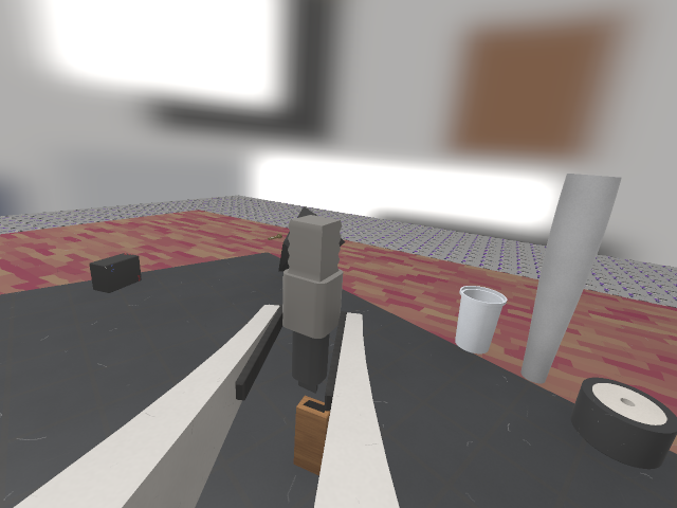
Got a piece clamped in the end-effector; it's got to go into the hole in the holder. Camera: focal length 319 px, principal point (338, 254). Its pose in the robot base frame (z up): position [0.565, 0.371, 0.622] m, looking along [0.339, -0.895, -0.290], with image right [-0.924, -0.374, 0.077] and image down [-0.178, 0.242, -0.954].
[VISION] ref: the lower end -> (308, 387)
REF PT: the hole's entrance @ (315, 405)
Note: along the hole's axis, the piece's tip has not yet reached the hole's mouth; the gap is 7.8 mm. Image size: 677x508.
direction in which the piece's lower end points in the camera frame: [-0.06, 0.95, 0.31]
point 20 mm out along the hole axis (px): (318, 362)
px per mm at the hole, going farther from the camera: 1.9
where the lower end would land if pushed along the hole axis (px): (307, 403)
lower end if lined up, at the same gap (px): (316, 389)
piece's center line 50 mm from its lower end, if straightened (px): (316, 266)
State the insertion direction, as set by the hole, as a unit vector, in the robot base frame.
[0.00, 0.00, -1.00]
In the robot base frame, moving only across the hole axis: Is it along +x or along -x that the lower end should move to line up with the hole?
-x
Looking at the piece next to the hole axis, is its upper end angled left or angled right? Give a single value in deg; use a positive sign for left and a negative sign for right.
1
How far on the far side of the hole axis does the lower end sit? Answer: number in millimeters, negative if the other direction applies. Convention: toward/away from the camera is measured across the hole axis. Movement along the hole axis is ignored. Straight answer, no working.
1
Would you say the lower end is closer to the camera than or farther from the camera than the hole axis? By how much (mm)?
farther, 1 mm
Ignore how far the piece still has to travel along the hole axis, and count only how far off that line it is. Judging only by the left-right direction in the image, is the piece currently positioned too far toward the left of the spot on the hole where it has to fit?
Yes
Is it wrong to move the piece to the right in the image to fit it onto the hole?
No
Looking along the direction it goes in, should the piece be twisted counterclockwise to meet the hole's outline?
Yes.
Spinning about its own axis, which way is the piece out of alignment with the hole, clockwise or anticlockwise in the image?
It's out clockwise.
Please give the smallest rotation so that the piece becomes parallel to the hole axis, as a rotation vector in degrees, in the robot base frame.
[1, 0, 0]
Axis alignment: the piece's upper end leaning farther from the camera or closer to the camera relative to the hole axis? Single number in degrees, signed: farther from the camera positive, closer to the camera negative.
-1
